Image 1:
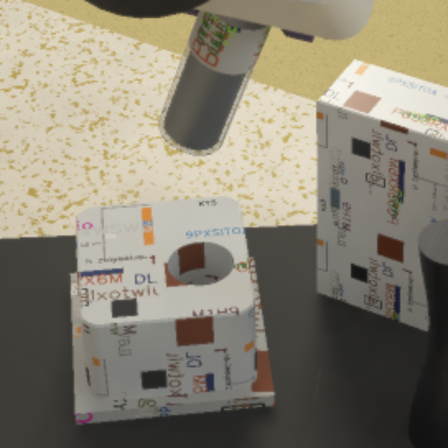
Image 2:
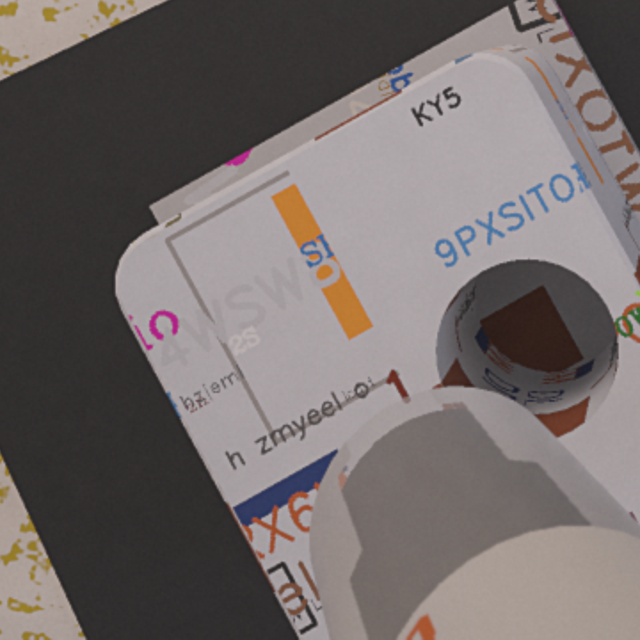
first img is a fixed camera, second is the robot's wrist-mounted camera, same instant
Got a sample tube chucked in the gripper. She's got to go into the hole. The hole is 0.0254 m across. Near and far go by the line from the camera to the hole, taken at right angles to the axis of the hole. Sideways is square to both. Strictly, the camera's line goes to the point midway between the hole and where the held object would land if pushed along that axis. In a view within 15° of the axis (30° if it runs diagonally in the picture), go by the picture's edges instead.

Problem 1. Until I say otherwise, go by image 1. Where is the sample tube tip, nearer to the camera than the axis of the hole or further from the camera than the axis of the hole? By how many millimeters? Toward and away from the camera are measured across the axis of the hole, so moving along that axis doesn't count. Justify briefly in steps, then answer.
Image 1: leading end at (190, 132), hole at (200, 263)
Image 2: leading end at (443, 518), hole at (527, 351)
Let g be the gap along the axis, d the offset away from image 1's camera, and s the offset to the right in image 1
s ≈ -1.0 mm
In image 1 it looks 47.1 mm out along the axis: 0.75 g + 0.66 d = 47.1
In image 2 it looks 16.7 mm out along the axis: 0.26 g - 0.62 d - 0.74 s = 16.7
Solving: g = 62.4 mm, d = 0.4 mm
Final answer: 0.4 mm further
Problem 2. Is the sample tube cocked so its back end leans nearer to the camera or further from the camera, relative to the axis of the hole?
Nearer
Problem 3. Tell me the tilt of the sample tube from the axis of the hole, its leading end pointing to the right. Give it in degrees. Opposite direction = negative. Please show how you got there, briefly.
Leading end at (190, 132)
50 mm back along its center line: (230, 31)
If it were straight, that would be at (183, 16)
The difference has a component of 46.1 px to the right
At about 2.94 px/mm, that's 46.1 / 2.94 = 15.7 mm
Its back end leans asin(15.7 / 50) = 18° that way, so its leading end points to the left
Final answer: -18
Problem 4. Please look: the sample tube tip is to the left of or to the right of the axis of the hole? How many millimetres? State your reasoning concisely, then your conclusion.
Leading end at (190, 132), hole at (200, 263)
Gap along the axis ≈ 62.1 mm
Pushed straight in, it lands at (198, 262)
Its miss has a component of 2.6 px to the left
Scale that way ≈ 2.63 px/mm
Offset = 2.6 / 2.63 = 1.0 mm
Final answer: 1.0 mm left
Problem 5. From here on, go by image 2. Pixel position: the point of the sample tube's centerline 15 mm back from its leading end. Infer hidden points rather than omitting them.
(475, 575)
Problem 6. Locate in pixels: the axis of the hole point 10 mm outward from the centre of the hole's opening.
(519, 370)
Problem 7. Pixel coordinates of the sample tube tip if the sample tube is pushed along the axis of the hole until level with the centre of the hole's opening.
(519, 351)
